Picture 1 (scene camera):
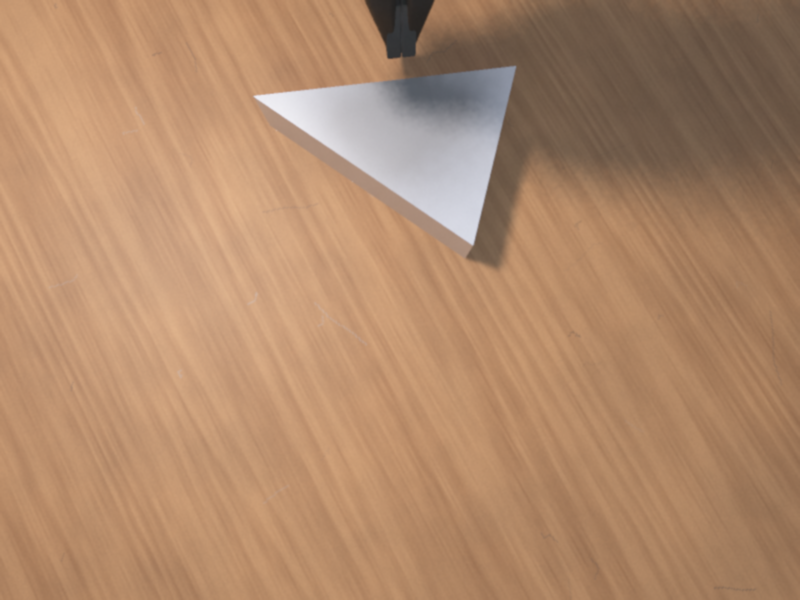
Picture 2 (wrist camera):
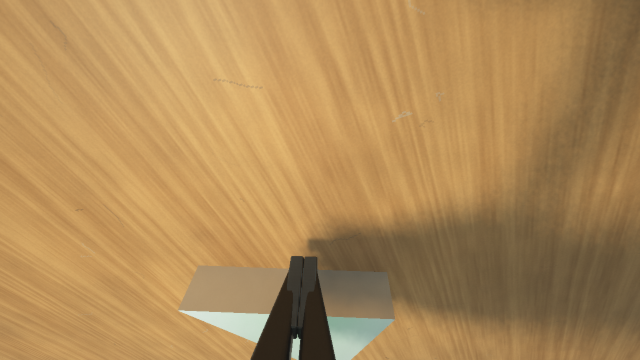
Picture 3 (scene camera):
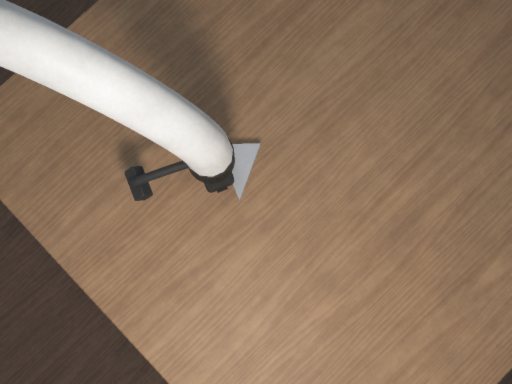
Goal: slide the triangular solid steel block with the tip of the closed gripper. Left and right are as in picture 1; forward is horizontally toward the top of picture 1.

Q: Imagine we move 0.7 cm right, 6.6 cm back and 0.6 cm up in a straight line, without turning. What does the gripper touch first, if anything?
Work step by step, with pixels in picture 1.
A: Path of the gripper's tip: [400, 47] to [418, 194]
Height above the table: 1.2 cm to 1.8 cm
After 1.8 cm, a finger hits the triangular solid steel block at [423, 78].
Answer: The triangular solid steel block
